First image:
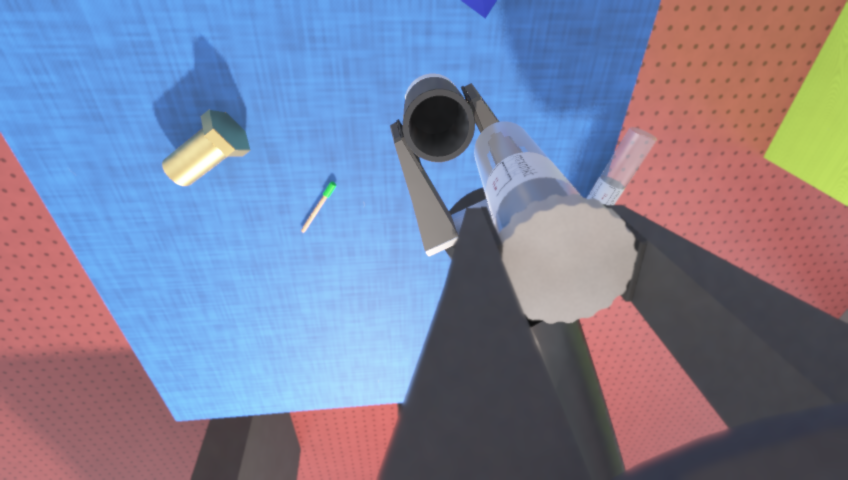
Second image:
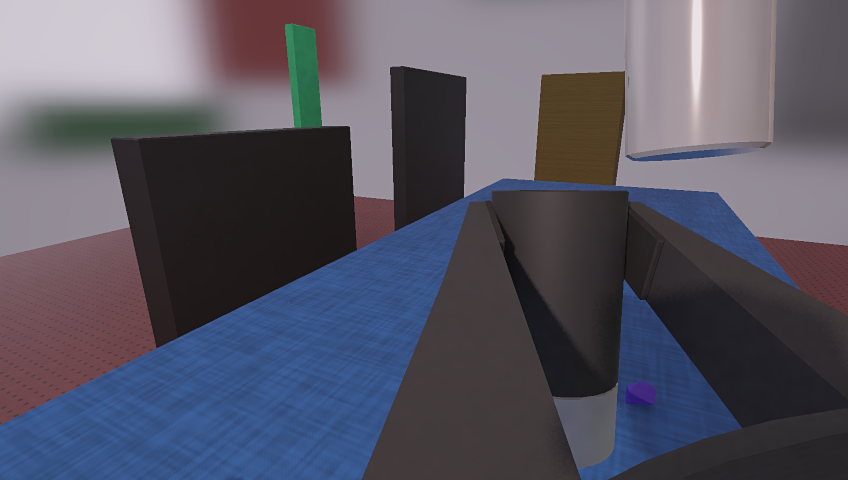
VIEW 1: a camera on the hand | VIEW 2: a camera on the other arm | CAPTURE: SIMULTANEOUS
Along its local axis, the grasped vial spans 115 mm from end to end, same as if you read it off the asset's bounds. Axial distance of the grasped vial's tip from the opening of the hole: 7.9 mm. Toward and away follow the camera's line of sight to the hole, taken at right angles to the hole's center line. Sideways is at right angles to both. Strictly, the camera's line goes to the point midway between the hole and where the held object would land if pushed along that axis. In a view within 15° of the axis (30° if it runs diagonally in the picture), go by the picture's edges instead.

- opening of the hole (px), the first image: x=438, y=127
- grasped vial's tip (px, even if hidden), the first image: x=502, y=149
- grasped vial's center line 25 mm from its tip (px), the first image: x=510, y=164
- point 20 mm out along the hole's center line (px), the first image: x=441, y=136
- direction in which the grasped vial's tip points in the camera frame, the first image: [0.03, -0.45, 0.89]
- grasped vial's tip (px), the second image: x=693, y=155
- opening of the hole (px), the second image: x=557, y=190
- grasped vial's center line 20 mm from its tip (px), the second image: x=694, y=64
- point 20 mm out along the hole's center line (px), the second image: x=560, y=117
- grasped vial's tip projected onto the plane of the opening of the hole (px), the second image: x=690, y=190
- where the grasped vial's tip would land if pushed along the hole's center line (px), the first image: x=499, y=145
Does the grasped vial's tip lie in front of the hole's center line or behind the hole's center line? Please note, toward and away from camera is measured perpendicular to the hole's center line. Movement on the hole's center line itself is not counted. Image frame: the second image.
in front
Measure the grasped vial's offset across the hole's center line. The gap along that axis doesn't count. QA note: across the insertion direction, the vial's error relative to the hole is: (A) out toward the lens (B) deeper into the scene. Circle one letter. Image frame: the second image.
A
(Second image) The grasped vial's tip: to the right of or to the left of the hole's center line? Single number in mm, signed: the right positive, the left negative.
30.7
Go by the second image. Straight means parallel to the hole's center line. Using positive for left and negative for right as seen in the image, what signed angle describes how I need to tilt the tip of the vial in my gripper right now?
3°
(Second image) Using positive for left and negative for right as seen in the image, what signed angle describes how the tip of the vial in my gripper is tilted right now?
-3°
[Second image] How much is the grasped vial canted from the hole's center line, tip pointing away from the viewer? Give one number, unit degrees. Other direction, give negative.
0
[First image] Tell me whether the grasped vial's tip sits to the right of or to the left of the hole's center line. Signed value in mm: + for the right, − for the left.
22.1
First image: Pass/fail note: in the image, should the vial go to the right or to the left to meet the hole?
To the left
